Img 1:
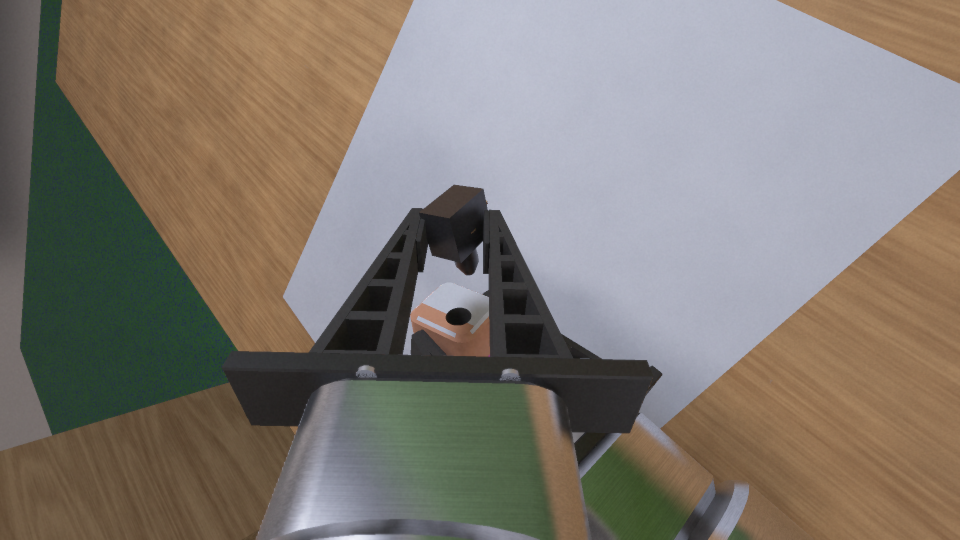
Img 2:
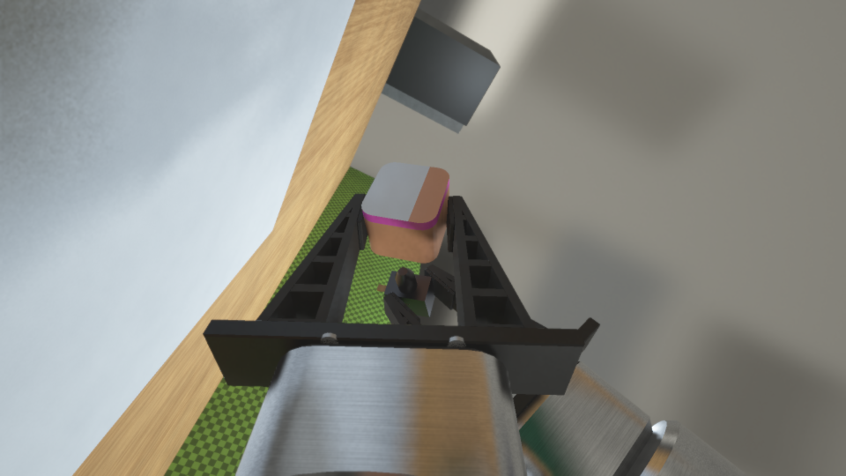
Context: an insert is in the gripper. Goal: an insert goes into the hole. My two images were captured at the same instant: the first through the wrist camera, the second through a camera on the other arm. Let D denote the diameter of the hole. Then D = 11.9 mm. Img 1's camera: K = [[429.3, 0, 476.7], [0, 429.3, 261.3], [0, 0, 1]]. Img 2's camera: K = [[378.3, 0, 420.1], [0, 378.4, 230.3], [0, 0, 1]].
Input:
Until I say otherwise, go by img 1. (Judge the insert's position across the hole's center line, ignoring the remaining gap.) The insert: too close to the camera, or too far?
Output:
Too far
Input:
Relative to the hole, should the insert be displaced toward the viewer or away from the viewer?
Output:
Toward the viewer
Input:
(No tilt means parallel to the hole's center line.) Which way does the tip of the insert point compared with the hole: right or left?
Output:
Right
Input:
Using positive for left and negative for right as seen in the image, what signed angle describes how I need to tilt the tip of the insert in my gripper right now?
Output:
7.4°
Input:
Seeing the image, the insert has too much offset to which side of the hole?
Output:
The right
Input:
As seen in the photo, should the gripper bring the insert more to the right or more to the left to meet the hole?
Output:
It should bring it more to the left.
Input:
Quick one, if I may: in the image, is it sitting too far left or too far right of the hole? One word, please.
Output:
right
